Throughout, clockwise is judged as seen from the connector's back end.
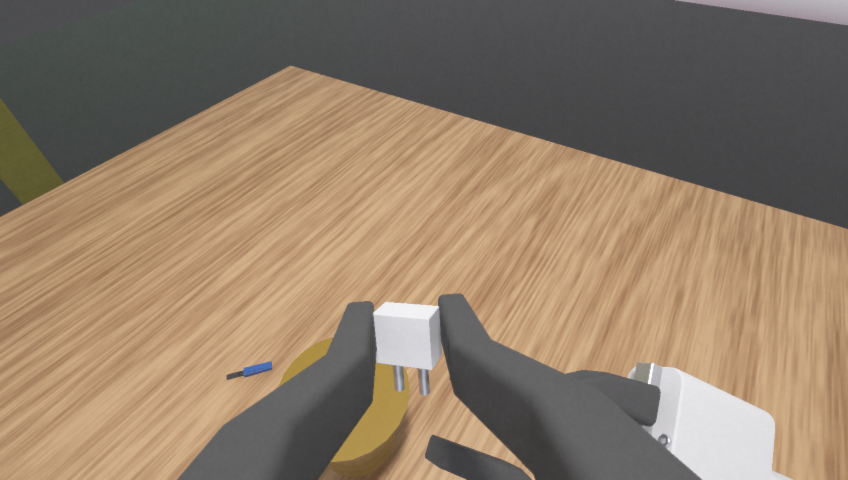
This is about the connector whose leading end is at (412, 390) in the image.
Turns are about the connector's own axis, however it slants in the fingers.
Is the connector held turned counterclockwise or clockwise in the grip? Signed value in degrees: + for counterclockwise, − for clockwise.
-24
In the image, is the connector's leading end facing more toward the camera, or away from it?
Away
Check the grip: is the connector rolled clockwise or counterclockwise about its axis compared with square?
Clockwise
